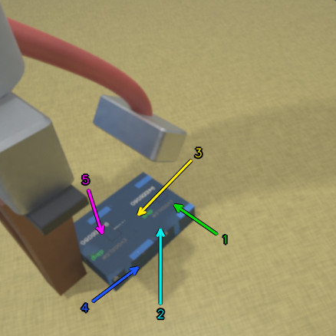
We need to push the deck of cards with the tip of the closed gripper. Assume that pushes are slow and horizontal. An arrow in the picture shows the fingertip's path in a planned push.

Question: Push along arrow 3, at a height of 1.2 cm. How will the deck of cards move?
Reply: It slides along with almost no turn.
